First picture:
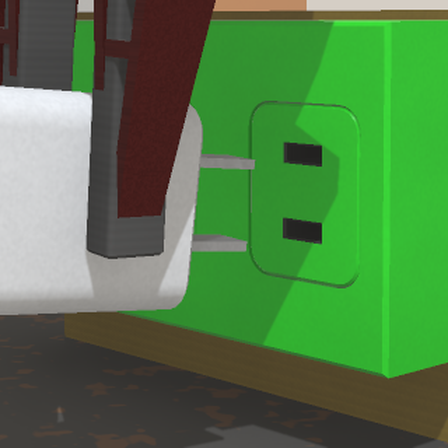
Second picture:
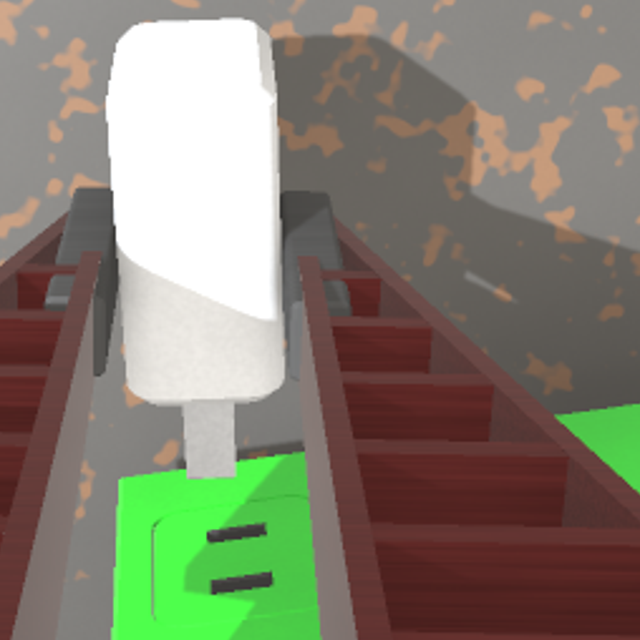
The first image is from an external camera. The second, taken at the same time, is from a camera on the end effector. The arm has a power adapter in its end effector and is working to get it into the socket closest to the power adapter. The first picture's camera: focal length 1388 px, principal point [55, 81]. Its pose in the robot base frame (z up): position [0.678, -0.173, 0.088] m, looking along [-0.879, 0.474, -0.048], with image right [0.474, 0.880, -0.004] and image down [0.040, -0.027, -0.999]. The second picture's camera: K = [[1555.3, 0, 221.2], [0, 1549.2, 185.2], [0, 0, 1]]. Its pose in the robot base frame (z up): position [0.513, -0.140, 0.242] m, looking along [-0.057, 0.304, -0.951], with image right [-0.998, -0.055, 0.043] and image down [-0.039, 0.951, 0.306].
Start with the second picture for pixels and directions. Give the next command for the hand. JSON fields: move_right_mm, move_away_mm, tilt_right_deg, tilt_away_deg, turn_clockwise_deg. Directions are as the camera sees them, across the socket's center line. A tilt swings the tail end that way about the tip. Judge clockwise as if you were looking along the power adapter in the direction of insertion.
{"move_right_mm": 1.4, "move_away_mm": -0.1, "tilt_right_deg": -5, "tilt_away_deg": 6, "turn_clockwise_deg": -3}
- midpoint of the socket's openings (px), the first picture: [302, 192]
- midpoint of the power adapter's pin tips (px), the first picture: [238, 202]
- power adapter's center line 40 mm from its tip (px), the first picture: [24, 198]
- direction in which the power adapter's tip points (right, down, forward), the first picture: [0.83, 0.06, 0.56]
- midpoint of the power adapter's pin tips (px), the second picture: [211, 449]
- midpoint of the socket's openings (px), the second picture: [239, 557]
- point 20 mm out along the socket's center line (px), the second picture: [218, 425]
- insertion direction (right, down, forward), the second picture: [0.14, 0.94, 0.31]
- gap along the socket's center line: 16.7 mm
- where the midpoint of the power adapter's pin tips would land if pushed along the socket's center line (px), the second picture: [228, 558]
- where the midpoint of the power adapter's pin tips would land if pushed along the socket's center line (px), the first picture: [308, 193]
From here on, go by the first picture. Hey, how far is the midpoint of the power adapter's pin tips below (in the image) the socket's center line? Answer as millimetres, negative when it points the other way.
0.3
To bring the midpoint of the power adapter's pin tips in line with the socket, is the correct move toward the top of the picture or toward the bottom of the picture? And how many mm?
up, 0.3 mm
